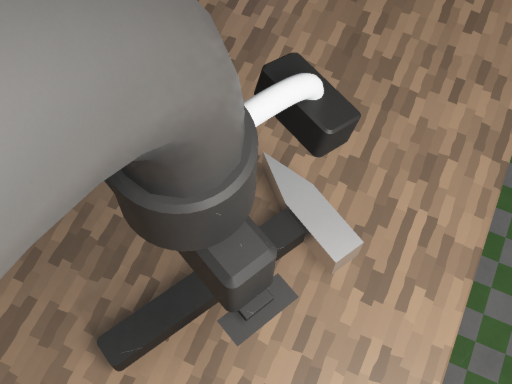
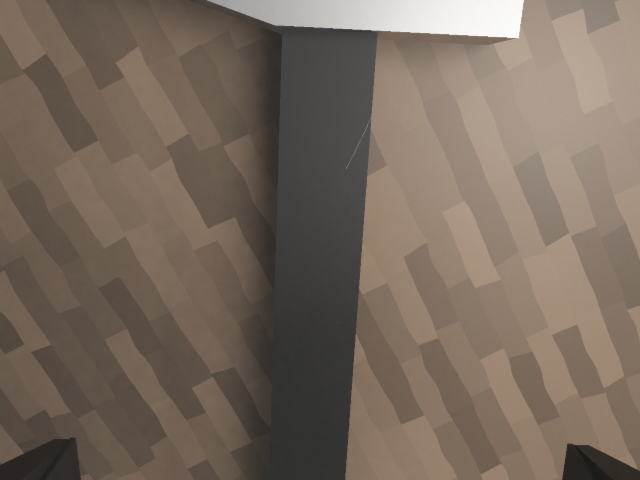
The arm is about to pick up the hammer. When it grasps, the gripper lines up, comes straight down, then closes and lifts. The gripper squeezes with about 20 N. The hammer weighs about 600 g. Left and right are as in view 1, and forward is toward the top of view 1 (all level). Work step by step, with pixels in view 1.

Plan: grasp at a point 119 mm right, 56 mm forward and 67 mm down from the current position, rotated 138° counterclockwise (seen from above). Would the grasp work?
Open fingertips: (353, 286) and (352, 171)
Their height above the table: 14 mm
Way in: clear.
The fingers overlap it by 14 mm from their tips.
They meet a corner or a slope.
That's too steep for friction to hold.
Answer: No.
